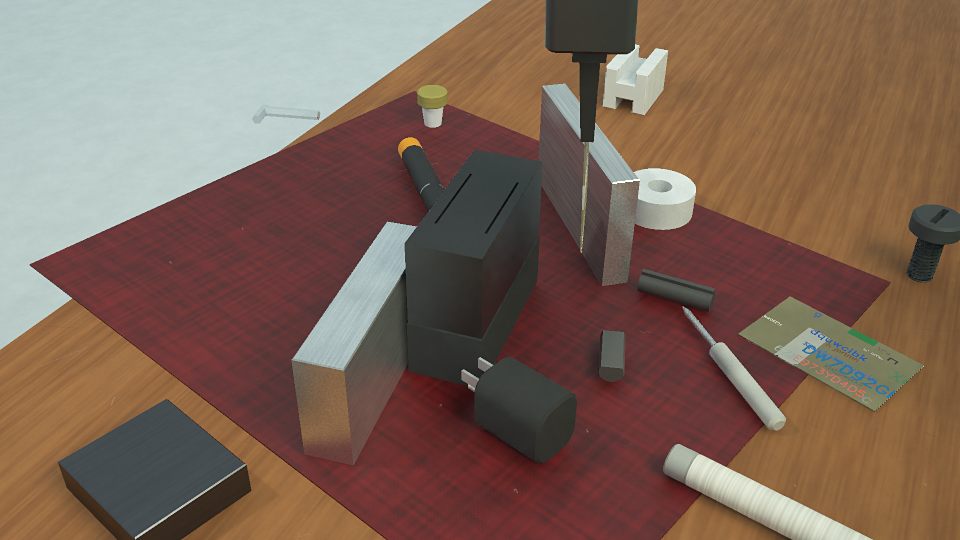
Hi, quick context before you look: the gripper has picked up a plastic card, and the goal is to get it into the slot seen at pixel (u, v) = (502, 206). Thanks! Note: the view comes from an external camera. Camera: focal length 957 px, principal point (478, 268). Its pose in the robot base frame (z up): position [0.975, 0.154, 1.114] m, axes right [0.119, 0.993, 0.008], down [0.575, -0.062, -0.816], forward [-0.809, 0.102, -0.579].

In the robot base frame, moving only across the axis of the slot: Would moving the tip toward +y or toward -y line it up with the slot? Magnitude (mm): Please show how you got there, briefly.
Move to the right ≈ -42.4 mm, along [0.20, 0.98, 0.00]
Move further from the camera ≈ 13.6 mm, along [-0.98, 0.20, 0.00]
y: -42.4 × 0.98 + 13.6 × 0.2 = -38.8 mm
So: -y, 38.8 mm

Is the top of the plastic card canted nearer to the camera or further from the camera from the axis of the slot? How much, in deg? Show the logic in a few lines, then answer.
Tip at (583, 222)
30 mm back along its center line: (585, 171)
If it were straight, that would be at (588, 171)
The difference has a component of 0.4 px nearer to the camera
At about 1.0 px/mm, that's 0.4 / 1.0 = 0.4 mm
Its top leans asin(0.4 / 30) = 1° that way, so its tip points further from the camera
So: nearer, 1 deg

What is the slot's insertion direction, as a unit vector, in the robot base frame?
[0.00, 0.00, -1.00]

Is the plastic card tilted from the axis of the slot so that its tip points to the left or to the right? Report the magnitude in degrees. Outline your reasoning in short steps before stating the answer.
Tip at (583, 222)
30 mm back along its center line: (585, 171)
If it were straight, that would be at (588, 171)
The difference has a component of 2.2 px to the left
At about 2.04 px/mm, that's 2.2 / 2.04 = 1.1 mm
Its top leans asin(1.1 / 30) = 2° that way, so its tip points to the right
So: right, 2 deg

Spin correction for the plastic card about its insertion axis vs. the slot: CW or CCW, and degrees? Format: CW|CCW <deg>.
CW 12

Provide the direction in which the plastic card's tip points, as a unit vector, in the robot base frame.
[0.00, 0.04, -1.00]

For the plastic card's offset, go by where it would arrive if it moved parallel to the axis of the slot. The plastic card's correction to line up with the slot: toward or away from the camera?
Away
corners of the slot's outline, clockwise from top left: (516, 182), (518, 183), (487, 232), (484, 232)
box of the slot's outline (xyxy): [484, 182, 518, 232]
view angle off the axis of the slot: 58 deg
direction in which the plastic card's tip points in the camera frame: [0.03, 0.81, 0.59]
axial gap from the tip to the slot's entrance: 1.5 mm
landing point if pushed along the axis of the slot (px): (583, 225)
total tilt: 2 deg
